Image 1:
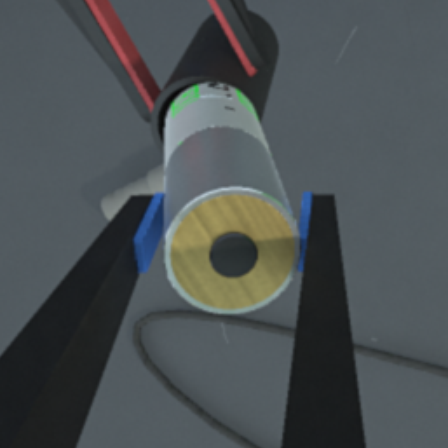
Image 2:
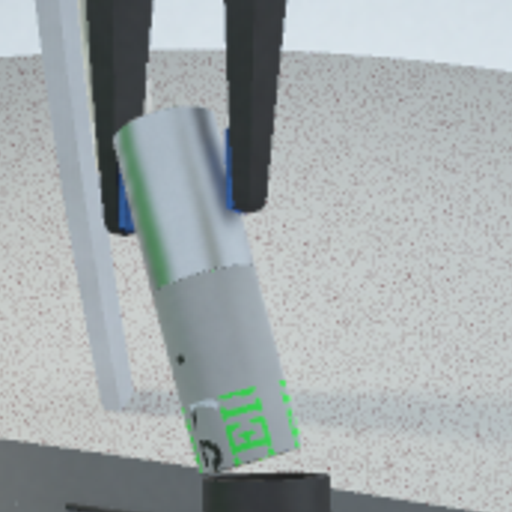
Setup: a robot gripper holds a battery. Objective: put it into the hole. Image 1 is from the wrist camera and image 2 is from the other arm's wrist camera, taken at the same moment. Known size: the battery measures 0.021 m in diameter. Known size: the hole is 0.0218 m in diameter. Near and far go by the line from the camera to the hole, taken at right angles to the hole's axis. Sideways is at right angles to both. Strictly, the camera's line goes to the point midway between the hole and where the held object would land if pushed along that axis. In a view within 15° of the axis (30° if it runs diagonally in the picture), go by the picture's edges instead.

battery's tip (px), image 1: (211, 126)
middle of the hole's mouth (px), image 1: (204, 127)
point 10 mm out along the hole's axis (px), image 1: (196, 144)
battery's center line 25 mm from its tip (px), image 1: (217, 160)
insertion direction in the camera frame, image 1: [0.02, -0.40, 0.92]
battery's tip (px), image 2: (251, 460)
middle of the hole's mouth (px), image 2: (266, 476)
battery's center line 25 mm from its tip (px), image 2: (218, 337)
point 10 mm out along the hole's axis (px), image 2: (264, 425)
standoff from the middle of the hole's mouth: 3.1 mm
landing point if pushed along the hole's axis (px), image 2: (252, 477)
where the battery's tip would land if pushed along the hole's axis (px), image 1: (213, 121)
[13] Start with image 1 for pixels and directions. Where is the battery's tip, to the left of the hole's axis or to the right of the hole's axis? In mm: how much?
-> 1.6 mm right
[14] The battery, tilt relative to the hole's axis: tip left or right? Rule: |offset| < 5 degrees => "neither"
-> left
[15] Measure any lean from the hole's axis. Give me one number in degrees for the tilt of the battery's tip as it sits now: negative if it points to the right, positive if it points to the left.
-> +8°
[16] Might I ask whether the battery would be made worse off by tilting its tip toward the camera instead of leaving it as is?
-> No
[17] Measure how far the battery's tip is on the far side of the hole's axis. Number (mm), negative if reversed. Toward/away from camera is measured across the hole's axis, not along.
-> -2.2
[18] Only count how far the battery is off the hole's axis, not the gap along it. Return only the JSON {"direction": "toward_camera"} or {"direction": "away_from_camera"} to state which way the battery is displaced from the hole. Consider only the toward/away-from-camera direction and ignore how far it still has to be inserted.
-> {"direction": "toward_camera"}
